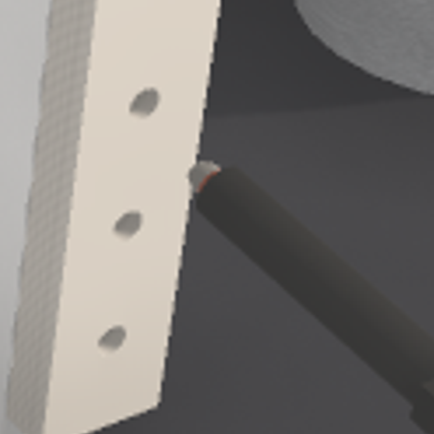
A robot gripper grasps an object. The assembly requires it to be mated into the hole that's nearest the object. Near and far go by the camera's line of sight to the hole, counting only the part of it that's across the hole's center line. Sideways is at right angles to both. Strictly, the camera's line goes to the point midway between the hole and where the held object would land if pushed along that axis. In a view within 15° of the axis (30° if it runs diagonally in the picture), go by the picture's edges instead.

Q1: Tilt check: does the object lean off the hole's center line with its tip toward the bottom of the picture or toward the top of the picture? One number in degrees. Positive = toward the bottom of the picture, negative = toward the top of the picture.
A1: -3

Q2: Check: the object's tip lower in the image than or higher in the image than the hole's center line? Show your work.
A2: Tip at (196, 170), hole at (144, 104)
Gap along the axis ≈ 13.0 mm
Pushed straight in, it lands at (137, 124)
Its miss has a component of 20.0 px toward the bottom of the picture
Scale that way ≈ 7.09 px/mm
Offset = 20.0 / 7.09 = 2.8 mm
=> lower

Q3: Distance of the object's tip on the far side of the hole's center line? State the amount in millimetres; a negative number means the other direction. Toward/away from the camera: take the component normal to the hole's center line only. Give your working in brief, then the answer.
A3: Tip at (196, 170), hole at (144, 104)
Gap along the axis ≈ 13.0 mm
Pushed straight in, it lands at (137, 124)
Its miss has a component of 7.3 px to the far side
Scale that way ≈ 4.37 px/mm
Offset = 7.3 / 4.37 = 1.7 mm
=> +1.7

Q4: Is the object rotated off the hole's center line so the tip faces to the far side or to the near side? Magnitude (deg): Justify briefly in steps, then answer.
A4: Tip at (196, 170)
30 mm back along its center line: (344, 302)
If it were straight, that would be at (345, 286)
The difference has a component of 10.5 px to the far side
At about 4.26 px/mm, that's 10.5 / 4.26 = 2.5 mm
Its back end leans asin(2.5 / 30) = 5° that way, so its tip points to the near side
=> near side, 5 degrees
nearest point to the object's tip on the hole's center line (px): (204, 150)
